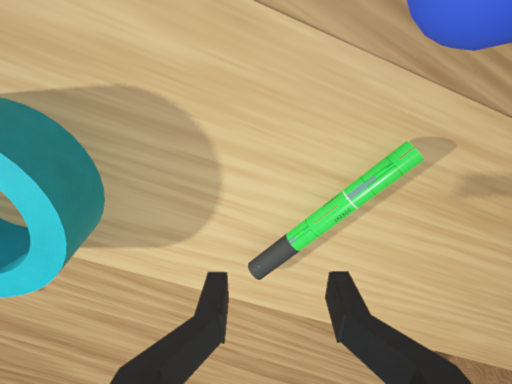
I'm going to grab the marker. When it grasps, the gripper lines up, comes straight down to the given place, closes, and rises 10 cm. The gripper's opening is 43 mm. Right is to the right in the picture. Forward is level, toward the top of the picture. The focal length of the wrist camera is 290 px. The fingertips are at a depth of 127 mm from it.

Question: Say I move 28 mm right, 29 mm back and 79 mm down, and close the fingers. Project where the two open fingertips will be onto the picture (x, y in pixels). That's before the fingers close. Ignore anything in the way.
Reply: [276, 231] and [335, 230]

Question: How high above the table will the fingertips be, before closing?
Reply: 6 mm

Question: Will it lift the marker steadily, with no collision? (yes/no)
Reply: yes
